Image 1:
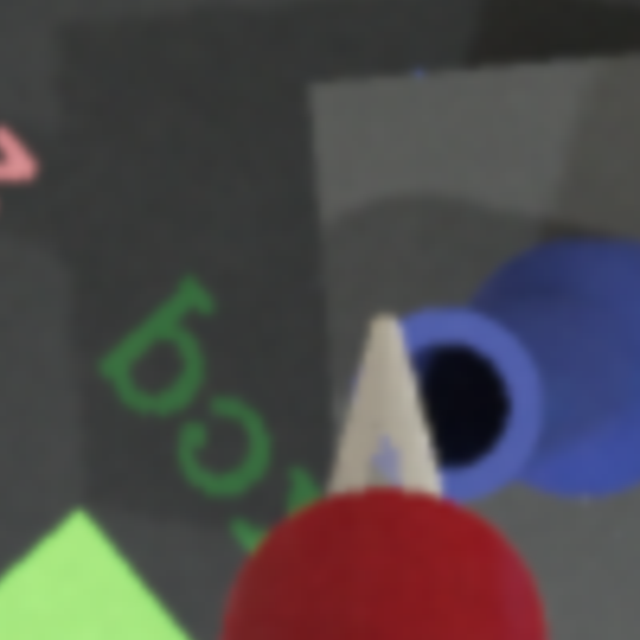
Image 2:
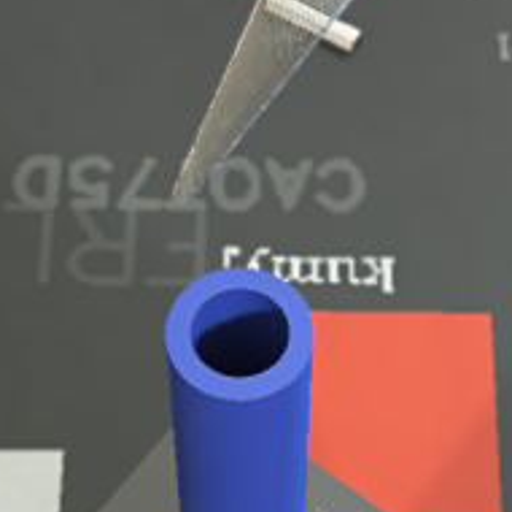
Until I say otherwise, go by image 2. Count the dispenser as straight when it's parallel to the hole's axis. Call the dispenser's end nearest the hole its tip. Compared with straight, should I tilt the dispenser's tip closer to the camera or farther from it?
Closer to the camera.
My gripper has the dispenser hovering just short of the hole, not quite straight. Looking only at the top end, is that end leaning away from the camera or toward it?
Toward the camera.
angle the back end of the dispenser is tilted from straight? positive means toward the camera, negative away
+2°
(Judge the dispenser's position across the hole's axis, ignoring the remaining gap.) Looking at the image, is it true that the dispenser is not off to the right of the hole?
Yes
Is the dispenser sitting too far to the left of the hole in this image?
Yes
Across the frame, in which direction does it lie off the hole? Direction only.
left
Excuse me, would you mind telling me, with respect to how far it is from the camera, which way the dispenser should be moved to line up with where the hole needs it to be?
Nearer the camera
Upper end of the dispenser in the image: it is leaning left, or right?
right
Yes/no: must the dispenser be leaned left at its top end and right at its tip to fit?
yes
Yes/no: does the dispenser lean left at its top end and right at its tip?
no
